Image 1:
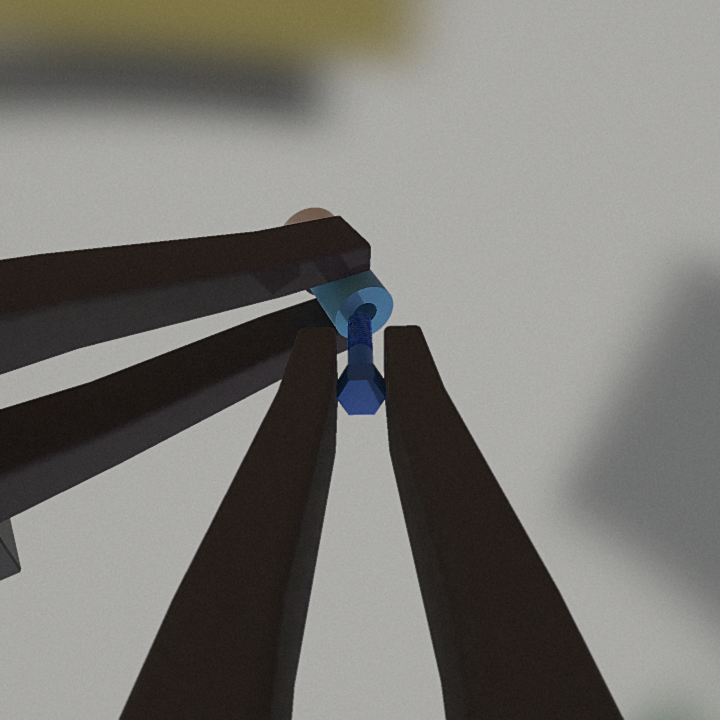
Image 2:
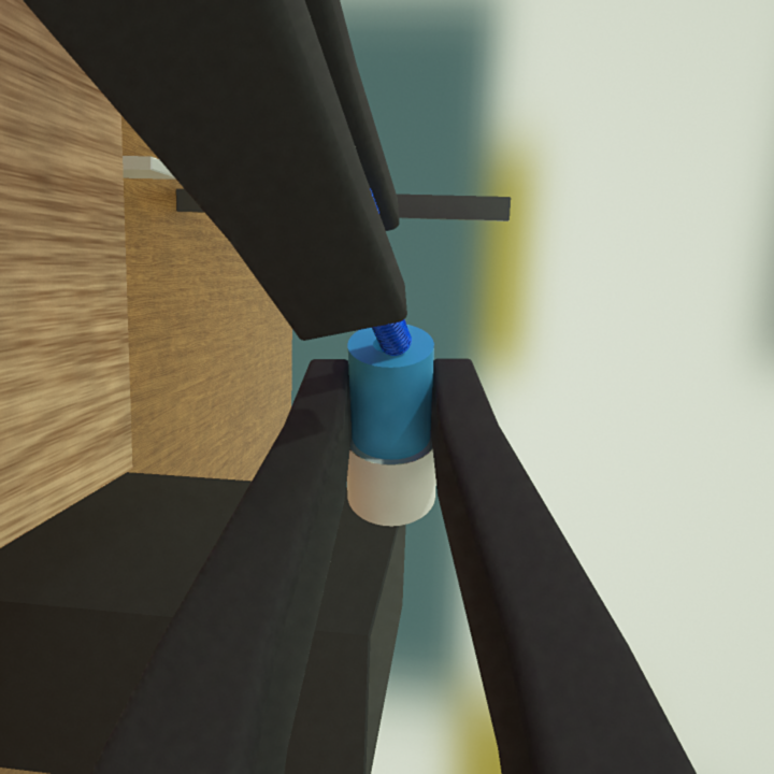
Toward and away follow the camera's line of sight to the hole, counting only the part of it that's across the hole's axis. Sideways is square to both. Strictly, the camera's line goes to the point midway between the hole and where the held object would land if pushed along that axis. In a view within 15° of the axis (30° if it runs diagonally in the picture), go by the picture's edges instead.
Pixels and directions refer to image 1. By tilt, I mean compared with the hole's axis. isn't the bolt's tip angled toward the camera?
no
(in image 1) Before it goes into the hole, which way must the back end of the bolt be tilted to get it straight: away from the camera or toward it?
The back end must be tilted 24.6° away from the camera.
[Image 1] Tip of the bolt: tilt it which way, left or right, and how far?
13.8° to the left
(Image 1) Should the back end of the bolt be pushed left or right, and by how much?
Right, 13.8°
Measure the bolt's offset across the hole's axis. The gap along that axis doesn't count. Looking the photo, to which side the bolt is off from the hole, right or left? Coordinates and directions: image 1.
Left
